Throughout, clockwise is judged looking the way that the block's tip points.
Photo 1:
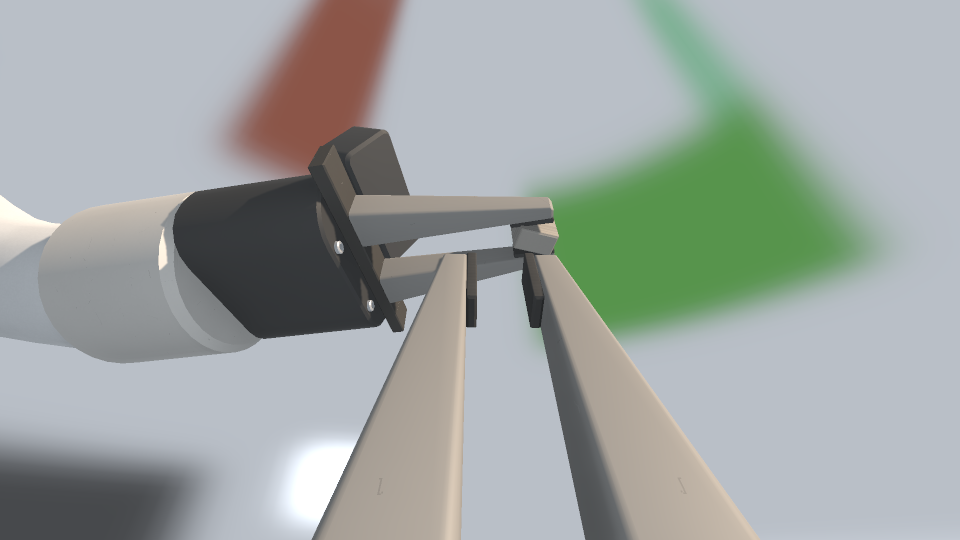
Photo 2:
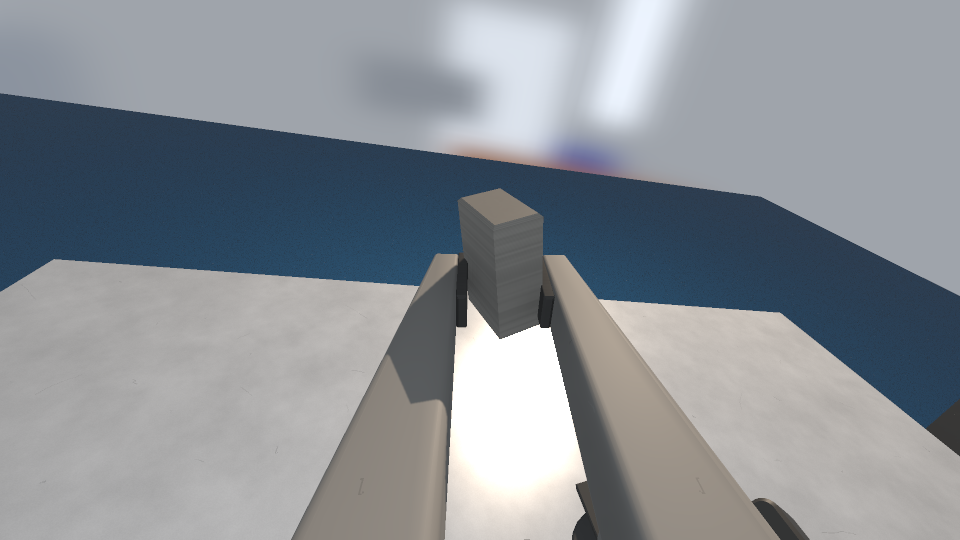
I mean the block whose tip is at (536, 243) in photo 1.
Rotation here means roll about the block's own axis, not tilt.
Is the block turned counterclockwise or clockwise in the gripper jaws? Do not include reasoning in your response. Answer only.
Counterclockwise
